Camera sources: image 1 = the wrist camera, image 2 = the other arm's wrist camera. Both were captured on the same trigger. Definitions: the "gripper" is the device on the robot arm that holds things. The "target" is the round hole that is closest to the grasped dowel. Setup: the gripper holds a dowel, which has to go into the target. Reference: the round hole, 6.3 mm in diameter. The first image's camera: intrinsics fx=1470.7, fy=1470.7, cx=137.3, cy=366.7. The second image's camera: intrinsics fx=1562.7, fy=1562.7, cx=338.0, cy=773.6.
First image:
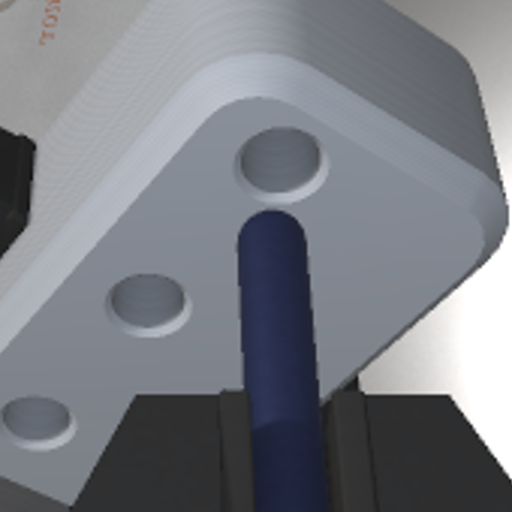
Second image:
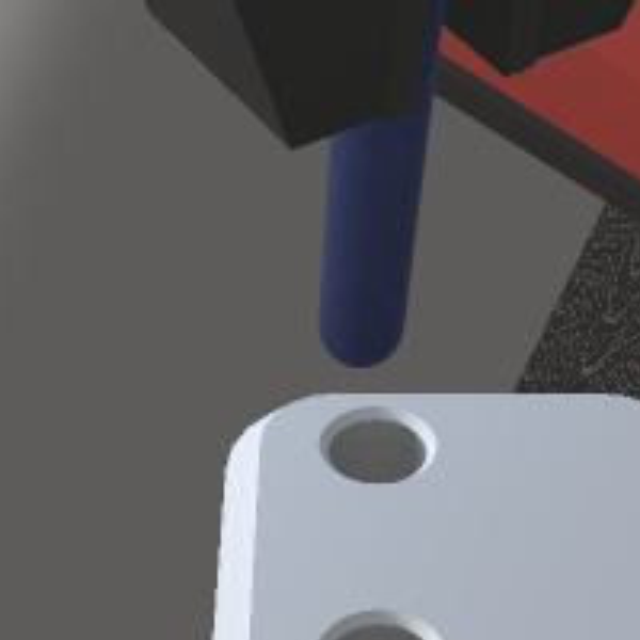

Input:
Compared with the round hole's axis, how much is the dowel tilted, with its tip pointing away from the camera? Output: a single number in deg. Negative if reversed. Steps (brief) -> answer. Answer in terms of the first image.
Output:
If it were straight, the dowel would be seen about 40° from end-on
It's seen about 46° from end-on
Its back end leans 46 - 40 = 6° away from the camera, so its tip points toward the camera
So: -6

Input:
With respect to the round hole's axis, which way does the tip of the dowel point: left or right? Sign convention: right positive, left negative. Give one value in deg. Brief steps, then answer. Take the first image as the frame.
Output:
Tip at (270, 219)
20 mm back along its center line: (284, 441)
If it were straight, that would be at (285, 420)
The difference has a component of 2.2 px left
At about 15.47 px/mm, that's 2.2 / 15.47 = 0.1 mm
Its back end leans asin(0.1 / 20) = 0° that way
So: 0

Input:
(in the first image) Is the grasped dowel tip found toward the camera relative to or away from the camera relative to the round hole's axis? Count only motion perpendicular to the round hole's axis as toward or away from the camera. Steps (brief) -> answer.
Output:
The first image: tip at (270, 219), round hole at (281, 166)
The second image: tip at (358, 356), round hole at (377, 444)
Let g be the gap along the axis, d the offset away from the first image's camera, and s the offset to the right in the first image
s ≈ -1.1 mm
In the first image it looks 3.8 mm out along the axis: 0.62 g + 0.79 d + 0.01 s = 3.8
In the second image it looks 5.1 mm out along the axis: 0.77 g - 0.47 d + 0.44 s = 5.1
Solving: g = 6.9 mm, d = -0.6 mm
So: toward
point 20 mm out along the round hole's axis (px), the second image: (383, 149)
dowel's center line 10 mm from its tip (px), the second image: (371, 214)
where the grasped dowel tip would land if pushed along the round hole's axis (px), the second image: (357, 447)
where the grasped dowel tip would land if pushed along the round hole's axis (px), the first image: (265, 161)

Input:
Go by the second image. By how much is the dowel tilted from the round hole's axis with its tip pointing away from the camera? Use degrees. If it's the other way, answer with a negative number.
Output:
5
